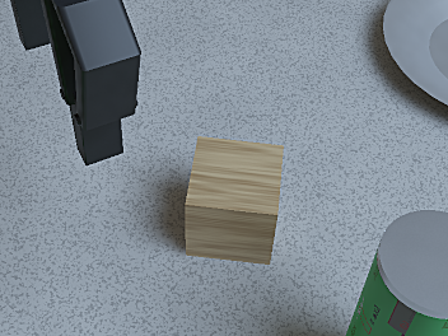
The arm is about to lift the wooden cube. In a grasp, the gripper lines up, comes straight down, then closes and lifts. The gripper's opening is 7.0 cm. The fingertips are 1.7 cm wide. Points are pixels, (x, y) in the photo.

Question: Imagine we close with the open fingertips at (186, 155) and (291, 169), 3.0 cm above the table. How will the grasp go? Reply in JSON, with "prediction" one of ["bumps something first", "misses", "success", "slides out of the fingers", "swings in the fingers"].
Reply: {"prediction": "success"}
